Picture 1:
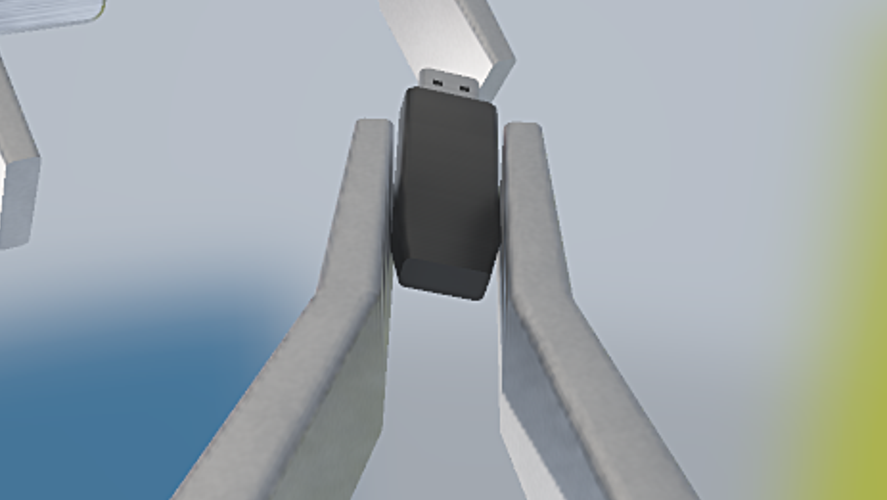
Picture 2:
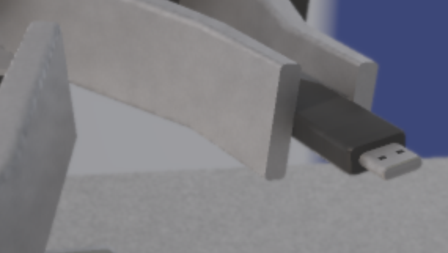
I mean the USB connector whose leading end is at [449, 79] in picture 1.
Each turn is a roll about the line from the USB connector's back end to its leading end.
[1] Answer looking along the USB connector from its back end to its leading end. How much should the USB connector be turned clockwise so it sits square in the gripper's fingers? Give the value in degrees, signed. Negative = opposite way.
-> -13.4
